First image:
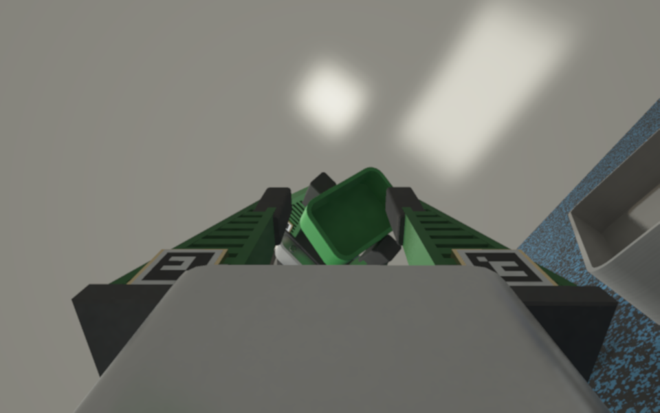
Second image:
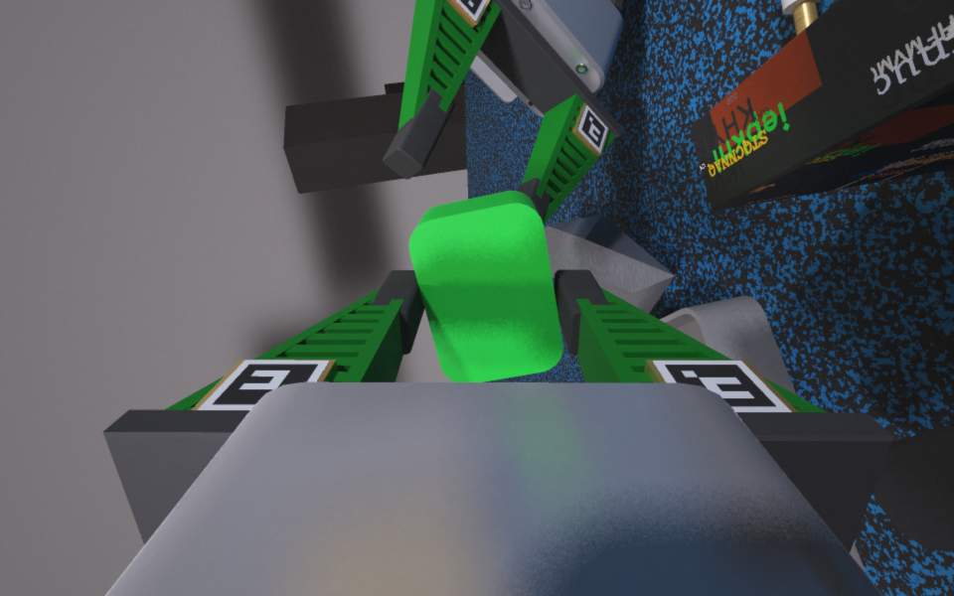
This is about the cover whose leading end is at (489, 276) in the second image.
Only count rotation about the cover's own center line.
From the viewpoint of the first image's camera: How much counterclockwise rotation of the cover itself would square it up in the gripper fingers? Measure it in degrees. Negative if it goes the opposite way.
+11
